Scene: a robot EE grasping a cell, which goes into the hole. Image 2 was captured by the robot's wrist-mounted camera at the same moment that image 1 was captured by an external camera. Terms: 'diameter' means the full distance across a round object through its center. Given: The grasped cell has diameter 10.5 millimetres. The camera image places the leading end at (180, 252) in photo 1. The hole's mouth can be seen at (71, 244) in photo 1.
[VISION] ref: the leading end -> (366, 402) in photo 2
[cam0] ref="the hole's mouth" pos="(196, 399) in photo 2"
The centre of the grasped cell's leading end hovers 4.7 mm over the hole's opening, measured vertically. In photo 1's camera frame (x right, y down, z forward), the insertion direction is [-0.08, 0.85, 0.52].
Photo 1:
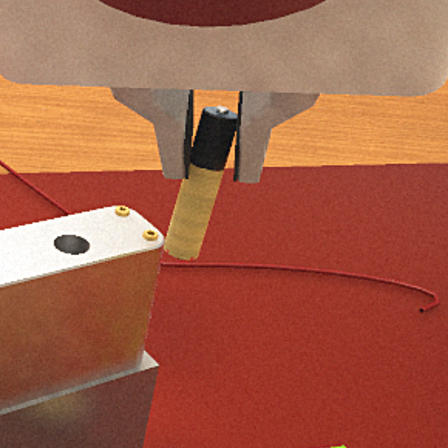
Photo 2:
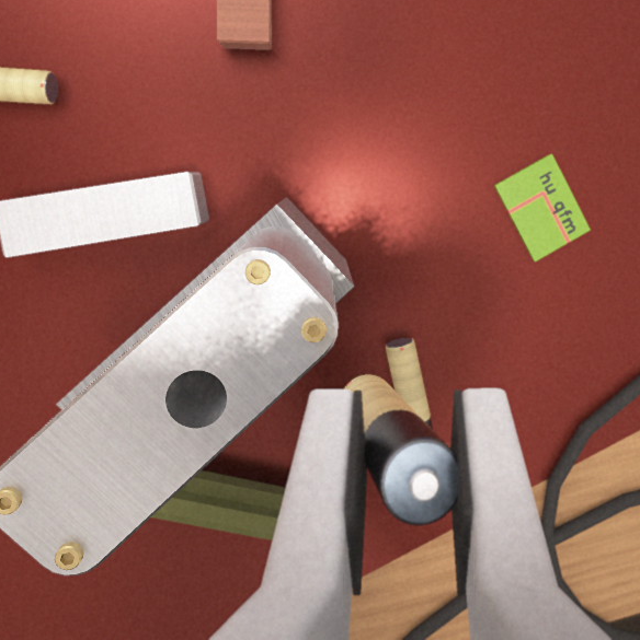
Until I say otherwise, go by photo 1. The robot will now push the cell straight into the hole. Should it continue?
Not yet. Swing the cell's tail end 5.0° left and 7.6° to the near side, pivoting on its leading end. Shift the cell 32.3 mm left and 2.2 mm to the far side. Then push it straight in.

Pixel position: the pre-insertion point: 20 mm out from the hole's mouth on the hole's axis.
(79, 186)

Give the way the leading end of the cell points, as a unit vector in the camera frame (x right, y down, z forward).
[-0.19, 0.89, 0.42]

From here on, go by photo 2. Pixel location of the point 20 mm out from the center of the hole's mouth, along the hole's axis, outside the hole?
(172, 444)

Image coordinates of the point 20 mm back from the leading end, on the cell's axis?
(386, 430)

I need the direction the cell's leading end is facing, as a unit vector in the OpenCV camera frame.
[-0.21, 0.07, 0.98]

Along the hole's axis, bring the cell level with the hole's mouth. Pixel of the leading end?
(365, 393)

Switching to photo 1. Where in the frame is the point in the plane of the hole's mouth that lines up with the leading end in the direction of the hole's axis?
(177, 265)

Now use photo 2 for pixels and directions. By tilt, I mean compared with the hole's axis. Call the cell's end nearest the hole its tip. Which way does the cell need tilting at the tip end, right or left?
Right

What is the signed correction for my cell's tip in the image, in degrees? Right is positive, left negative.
3.2°
